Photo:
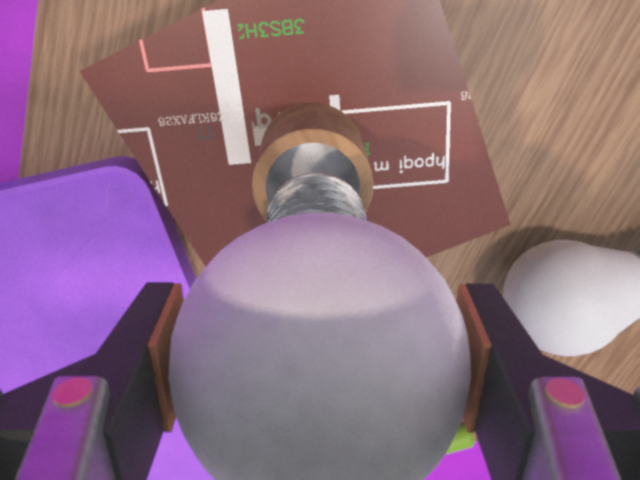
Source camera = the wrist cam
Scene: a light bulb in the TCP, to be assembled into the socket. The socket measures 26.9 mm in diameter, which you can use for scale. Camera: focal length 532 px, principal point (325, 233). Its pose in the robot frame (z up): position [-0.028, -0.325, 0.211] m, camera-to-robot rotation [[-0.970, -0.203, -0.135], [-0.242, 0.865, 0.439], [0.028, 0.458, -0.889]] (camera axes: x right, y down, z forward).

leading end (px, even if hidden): (316, 216)
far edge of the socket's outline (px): (313, 230)
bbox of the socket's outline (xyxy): [265, 142, 360, 230]
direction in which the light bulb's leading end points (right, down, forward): [-0.03, -0.46, 0.89]
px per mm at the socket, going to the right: 3.5
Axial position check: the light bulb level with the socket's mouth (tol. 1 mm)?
no
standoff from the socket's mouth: 14.3 mm
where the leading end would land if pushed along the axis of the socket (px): (315, 194)
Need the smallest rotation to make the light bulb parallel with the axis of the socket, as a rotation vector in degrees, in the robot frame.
[0, 0, 0]
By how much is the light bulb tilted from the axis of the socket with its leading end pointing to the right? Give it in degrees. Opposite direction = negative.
0
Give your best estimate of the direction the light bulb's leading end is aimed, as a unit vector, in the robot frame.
[0.00, 0.00, -1.00]
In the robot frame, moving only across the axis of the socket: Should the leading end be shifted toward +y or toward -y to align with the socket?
-y
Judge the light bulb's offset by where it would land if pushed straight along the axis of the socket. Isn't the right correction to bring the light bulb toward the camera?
Yes
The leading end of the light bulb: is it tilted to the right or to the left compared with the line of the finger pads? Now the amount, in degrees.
1 degree left
